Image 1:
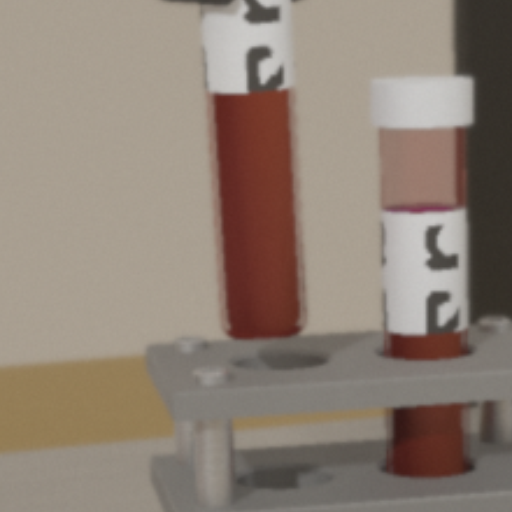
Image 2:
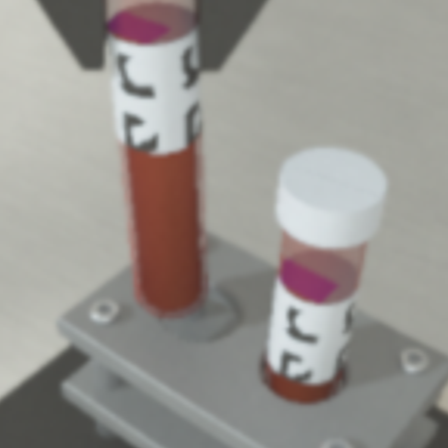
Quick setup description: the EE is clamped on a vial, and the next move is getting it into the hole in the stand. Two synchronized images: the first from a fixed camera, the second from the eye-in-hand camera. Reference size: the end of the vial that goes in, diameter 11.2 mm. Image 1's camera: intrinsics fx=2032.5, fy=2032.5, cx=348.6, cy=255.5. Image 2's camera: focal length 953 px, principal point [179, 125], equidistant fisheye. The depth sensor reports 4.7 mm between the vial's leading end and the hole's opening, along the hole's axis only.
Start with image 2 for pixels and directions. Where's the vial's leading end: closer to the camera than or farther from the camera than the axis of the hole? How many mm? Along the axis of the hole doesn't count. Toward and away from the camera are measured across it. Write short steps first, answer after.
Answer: Image 2: tip at [172, 295], hole at [201, 310]
Image 1: tip at [264, 331], hole at [281, 359]
Let g be the gap along the axis, d the offset away from image 2's camera, and s the offset to the right in image 2
s ≈ -4.7 mm
In image 2 it looks 2.1 mm out along the axis: 0.71 g + 0.71 d + 0.02 s = 2.1
In image 1 it looks 3.7 mm out along the axis: 0.98 g + 0.13 d + 0.14 s = 3.7
Solving: g = 4.7 mm, d = -1.6 mm
So: Closer, 1.6 mm
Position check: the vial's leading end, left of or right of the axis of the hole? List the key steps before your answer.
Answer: Tip at [172, 295], hole at [201, 310]
Gap along the axis ≈ 4.7 mm
Pushed straight in, it lands at [171, 316]
Its miss has a component of 29.8 px left
Scale that way ≈ 6.37 px/mm
Offset = 29.8 / 6.37 = 4.7 mm
So: Left
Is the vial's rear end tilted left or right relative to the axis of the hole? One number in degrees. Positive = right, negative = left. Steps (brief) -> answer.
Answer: Tip at [172, 295]
30 mm back along its center line: [160, 138]
If it were straight, that would be at [175, 135]
The difference has a component of 14.8 px left
At about 7.48 px/mm, that's 14.8 / 7.48 = 2.0 mm
Its rear end leans asin(2.0 / 30) = 4° that way, so its tip points right
So: -4
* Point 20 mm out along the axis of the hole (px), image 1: [277, 208]
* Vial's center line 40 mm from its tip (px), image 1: [246, 20]
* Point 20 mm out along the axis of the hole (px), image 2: [206, 213]
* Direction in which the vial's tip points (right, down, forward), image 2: [0.05, 0.82, 0.58]
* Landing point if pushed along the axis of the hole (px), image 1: [265, 366]
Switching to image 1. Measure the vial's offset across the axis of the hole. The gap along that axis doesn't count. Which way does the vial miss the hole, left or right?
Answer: left
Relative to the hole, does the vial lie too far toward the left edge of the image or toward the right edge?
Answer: It lies too far toward the left edge.
